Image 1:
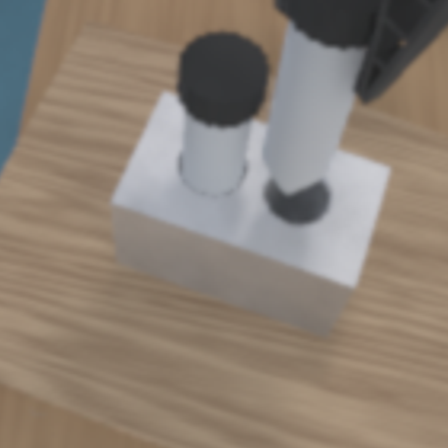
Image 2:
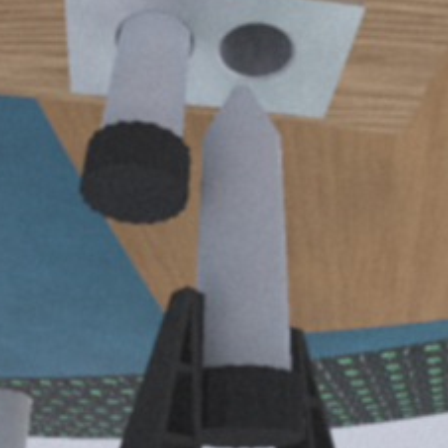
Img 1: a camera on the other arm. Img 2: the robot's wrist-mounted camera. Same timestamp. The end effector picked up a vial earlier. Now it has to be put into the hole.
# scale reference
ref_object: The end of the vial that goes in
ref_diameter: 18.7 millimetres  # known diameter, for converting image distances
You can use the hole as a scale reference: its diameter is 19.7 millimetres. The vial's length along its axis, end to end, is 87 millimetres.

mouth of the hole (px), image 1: (297, 194)
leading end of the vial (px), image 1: (288, 186)
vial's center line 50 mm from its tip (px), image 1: (317, 80)
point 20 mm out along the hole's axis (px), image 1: (308, 159)
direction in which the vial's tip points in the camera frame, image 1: [-0.02, 0.40, 0.92]
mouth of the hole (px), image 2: (255, 53)
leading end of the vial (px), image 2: (241, 90)
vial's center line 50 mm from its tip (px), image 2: (241, 264)
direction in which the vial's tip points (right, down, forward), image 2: [0.00, -0.77, 0.64]
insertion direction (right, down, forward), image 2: [0.00, -0.77, 0.64]
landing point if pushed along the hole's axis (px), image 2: (241, 63)
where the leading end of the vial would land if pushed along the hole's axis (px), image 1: (283, 203)

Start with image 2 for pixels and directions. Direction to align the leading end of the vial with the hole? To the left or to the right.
right

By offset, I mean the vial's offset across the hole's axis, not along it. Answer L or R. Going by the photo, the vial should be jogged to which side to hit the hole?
R

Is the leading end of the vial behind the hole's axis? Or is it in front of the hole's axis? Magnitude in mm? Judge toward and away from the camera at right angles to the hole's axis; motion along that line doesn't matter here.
behind, 4.0 mm

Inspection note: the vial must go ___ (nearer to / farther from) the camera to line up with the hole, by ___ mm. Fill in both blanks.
Nearer to, 4.0 mm

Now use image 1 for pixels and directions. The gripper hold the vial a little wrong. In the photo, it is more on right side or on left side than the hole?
Left side

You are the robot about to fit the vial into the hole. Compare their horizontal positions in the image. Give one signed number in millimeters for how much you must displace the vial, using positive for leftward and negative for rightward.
-3.3 mm
